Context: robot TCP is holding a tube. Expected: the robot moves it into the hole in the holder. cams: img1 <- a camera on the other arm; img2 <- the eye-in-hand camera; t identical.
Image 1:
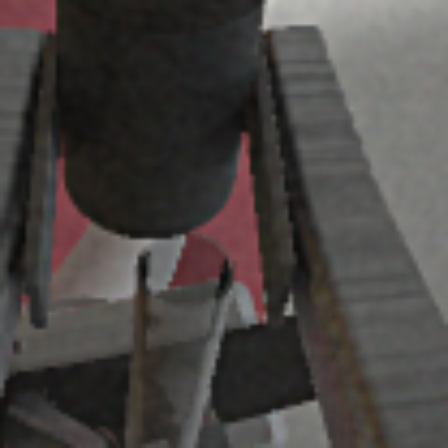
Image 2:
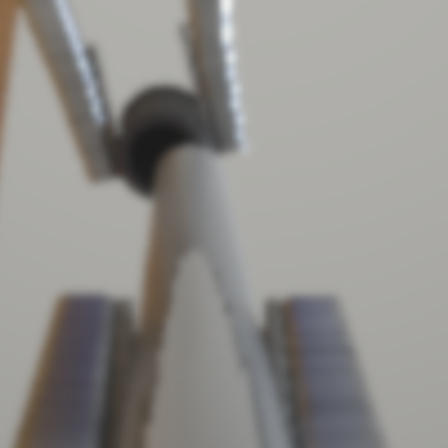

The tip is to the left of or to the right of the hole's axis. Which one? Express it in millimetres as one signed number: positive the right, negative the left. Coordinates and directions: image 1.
5

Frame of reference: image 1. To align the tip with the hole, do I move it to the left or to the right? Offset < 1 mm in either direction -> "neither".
left

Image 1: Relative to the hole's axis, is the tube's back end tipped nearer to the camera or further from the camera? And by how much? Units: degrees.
0°

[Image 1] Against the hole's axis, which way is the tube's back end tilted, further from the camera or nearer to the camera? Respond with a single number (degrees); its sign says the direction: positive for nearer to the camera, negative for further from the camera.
0
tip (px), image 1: (185, 269)
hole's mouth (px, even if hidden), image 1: (149, 171)
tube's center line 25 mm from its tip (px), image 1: (173, 352)
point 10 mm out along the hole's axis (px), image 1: (145, 222)
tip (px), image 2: (191, 180)
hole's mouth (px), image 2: (162, 157)
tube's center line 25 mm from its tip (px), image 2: (192, 217)
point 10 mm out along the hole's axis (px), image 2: (161, 168)
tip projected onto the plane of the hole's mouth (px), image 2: (190, 155)
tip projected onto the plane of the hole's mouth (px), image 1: (200, 164)

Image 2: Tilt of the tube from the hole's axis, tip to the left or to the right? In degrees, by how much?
0°

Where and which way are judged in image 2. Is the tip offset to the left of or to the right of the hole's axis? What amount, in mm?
5 mm right

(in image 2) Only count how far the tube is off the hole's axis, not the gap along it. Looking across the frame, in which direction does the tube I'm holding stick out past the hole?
To the right.
